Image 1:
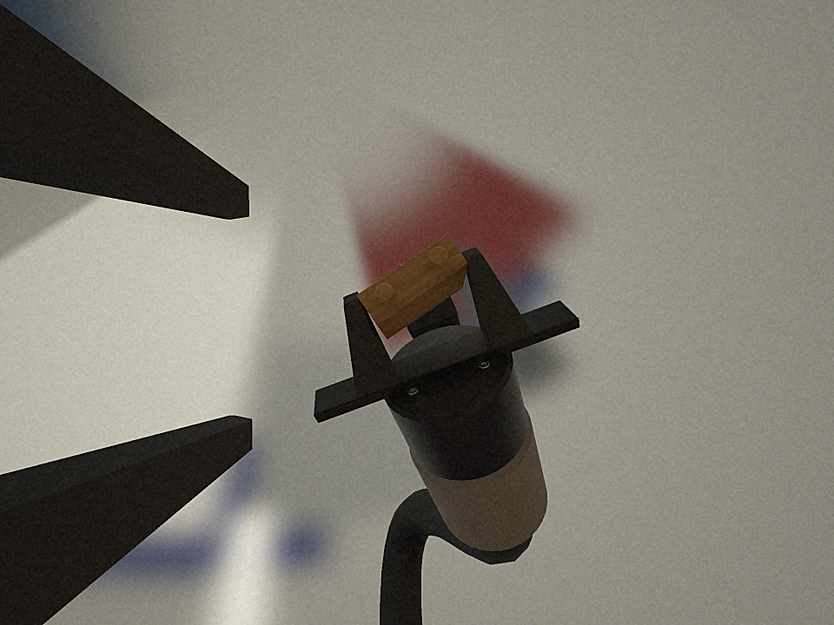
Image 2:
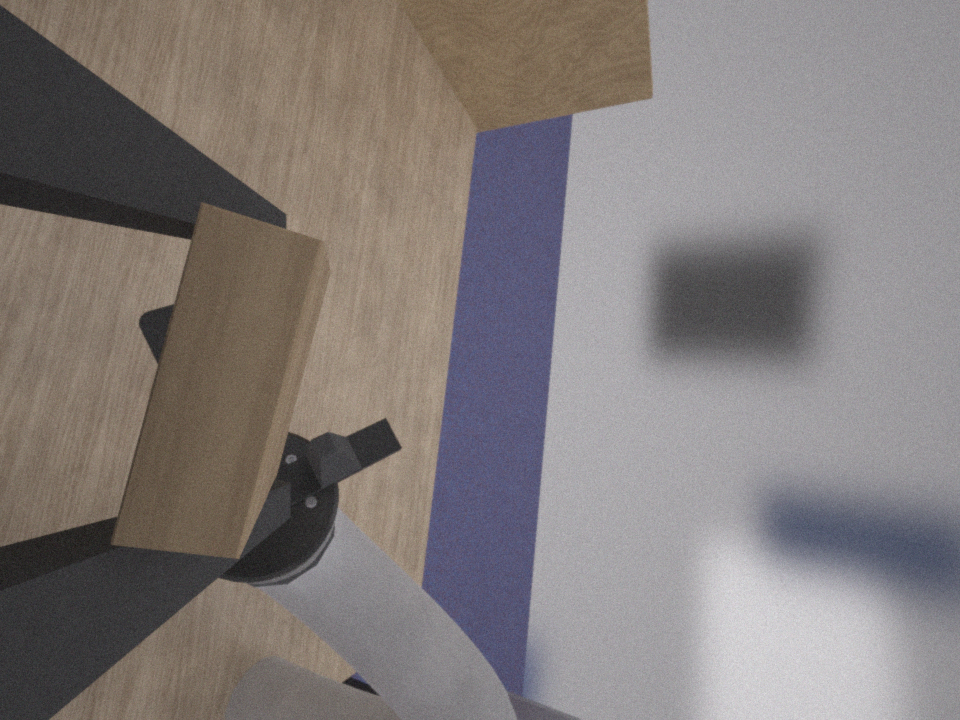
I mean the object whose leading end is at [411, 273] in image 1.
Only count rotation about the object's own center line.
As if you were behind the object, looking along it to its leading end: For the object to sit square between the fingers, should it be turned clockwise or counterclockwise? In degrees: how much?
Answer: 15 deg counterclockwise
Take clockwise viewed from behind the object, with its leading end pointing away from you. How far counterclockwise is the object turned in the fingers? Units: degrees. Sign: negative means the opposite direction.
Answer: -15
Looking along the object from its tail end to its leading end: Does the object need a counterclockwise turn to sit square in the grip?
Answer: yes
